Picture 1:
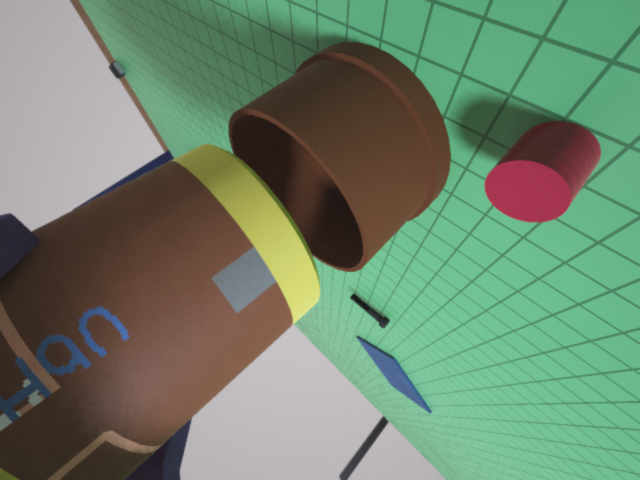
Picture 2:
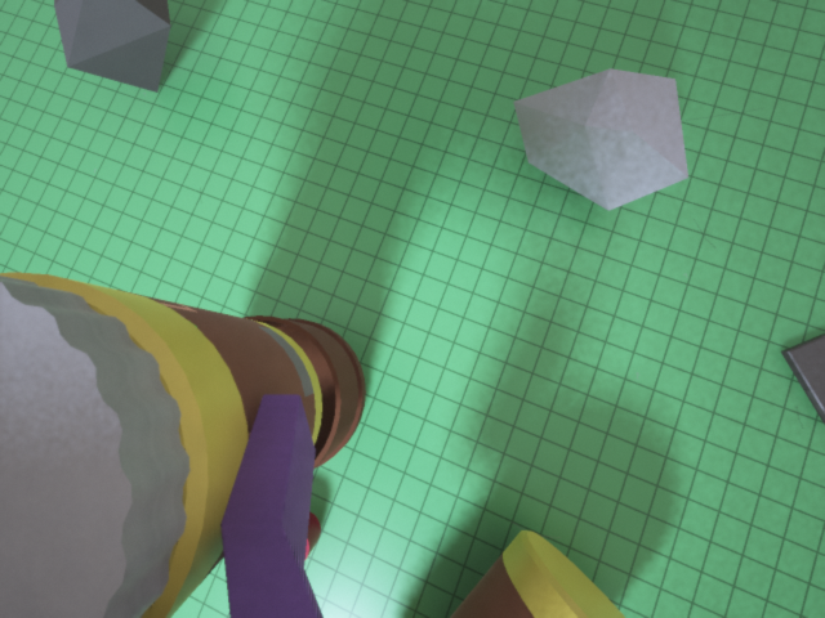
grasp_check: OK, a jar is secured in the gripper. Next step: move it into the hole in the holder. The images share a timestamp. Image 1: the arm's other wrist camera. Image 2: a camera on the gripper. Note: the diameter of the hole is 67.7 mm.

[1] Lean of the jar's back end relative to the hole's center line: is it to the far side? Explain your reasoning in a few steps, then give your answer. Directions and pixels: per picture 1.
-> If it were straight, the jar would be seen about 77° from end-on
It's seen about 74° from end-on
Its back end leans 77 - 74 = 3° to the near side, so its leading end points to the far side
Answer: no
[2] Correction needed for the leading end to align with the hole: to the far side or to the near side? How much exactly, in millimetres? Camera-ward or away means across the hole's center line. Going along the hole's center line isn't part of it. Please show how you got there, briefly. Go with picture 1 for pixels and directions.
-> Picture 1: leading end at [258, 228], hole at [292, 200]
Picture 2: leading end at [233, 408], hole at [254, 402]
Let g be the gap along the axis, d the offset away from picture 1's camera, and s the offset downward in picture 1
s ≈ 0.1 mm
In picture 1 it looks 15.4 mm out along the axis: 0.93 g + 0.36 d = 15.4
In picture 2 it looks 0.1 mm across the axis (down is positive): -0.92 d + 0.38 s = 0.1
Solving: g = 16.6 mm, d = -0.1 mm
Answer: far side, 0.1 mm
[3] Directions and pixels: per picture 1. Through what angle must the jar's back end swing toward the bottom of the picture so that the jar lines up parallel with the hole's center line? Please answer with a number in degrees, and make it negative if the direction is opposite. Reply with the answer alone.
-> 4
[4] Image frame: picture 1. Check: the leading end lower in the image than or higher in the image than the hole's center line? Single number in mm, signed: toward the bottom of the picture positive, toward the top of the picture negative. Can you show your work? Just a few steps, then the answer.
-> Leading end at [258, 228], hole at [292, 200]
Gap along the axis ≈ 16.5 mm
Pushed straight in, it lands at [292, 200]
Its miss has a component of 0.2 px toward the bottom of the picture
Scale that way ≈ 2.69 px/mm
Offset = 0.2 / 2.69 = 0.1 mm
Answer: 0.1
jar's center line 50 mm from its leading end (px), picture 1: [120, 325]
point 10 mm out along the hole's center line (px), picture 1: [272, 217]
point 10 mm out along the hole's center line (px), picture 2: [242, 405]
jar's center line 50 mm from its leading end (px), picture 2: [142, 438]
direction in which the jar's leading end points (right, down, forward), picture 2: [0.00, 0.14, 0.99]
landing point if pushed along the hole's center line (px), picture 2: [254, 403]
